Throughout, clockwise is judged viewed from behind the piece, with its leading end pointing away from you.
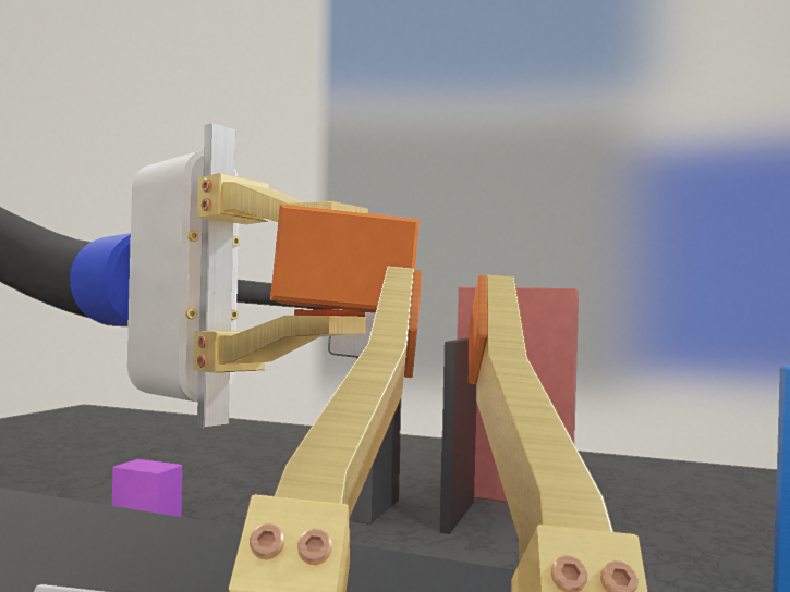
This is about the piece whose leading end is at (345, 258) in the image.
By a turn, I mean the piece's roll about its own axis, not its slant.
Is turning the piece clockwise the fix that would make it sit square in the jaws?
Yes
